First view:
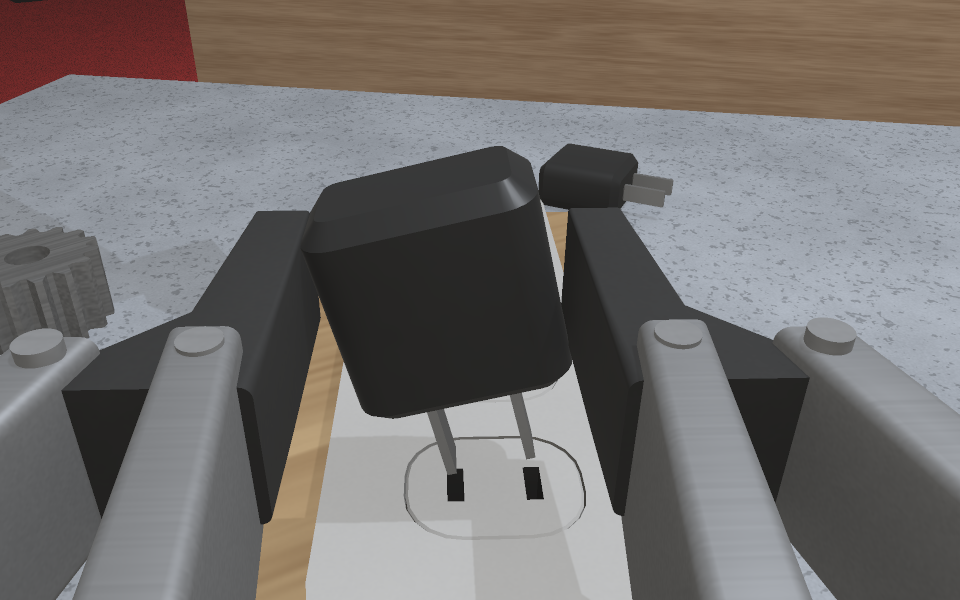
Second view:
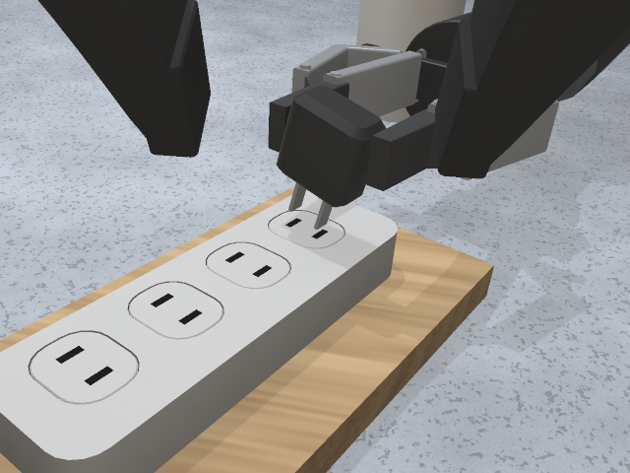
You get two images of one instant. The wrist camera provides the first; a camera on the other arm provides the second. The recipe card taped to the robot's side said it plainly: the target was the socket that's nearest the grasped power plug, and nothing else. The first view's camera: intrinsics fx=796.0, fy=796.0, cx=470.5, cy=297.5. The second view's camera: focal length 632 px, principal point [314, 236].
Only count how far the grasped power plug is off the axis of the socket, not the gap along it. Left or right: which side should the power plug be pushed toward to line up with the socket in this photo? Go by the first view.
right

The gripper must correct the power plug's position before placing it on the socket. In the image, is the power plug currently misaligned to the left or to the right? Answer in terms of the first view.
To the left

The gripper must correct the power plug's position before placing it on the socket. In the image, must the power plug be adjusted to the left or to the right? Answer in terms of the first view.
To the right

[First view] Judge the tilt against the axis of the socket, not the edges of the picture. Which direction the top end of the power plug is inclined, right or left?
It is inclined to the left.

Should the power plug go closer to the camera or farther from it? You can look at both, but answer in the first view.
Closer
